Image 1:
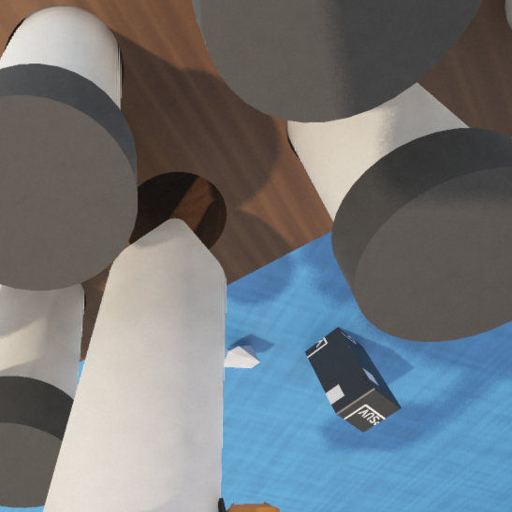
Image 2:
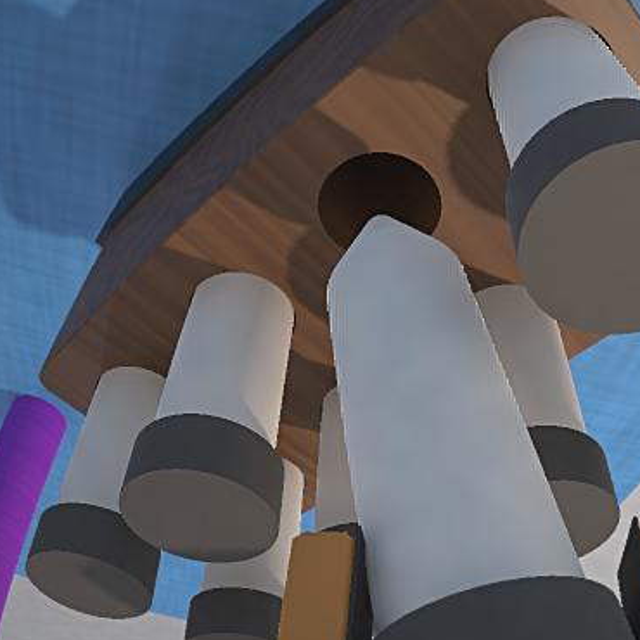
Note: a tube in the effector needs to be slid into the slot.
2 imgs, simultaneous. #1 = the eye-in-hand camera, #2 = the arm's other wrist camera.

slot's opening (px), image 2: (379, 207)
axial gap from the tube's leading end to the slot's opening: 7.4 mm
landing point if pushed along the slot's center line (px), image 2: (381, 212)
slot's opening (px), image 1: (173, 219)
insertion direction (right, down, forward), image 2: [-0.08, -0.63, 0.77]
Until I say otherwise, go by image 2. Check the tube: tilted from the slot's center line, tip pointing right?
no
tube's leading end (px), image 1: (174, 229)
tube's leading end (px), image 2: (380, 228)
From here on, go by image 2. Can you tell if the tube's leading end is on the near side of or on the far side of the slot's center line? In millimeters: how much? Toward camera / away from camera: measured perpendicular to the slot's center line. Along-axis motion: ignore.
far side, 1.2 mm
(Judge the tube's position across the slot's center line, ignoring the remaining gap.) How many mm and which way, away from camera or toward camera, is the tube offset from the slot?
1.2 mm away from the camera.
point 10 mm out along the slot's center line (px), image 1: (176, 238)
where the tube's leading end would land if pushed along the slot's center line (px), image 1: (173, 216)
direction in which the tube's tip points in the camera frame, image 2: [-0.23, -0.60, 0.77]
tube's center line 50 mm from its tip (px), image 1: (156, 353)
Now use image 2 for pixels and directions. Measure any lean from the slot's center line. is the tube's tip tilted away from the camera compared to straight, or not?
yes
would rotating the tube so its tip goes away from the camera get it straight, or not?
no
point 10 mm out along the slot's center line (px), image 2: (378, 230)
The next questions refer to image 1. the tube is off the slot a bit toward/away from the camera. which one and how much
toward, 1.3 mm
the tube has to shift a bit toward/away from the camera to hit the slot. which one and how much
away, 1.3 mm
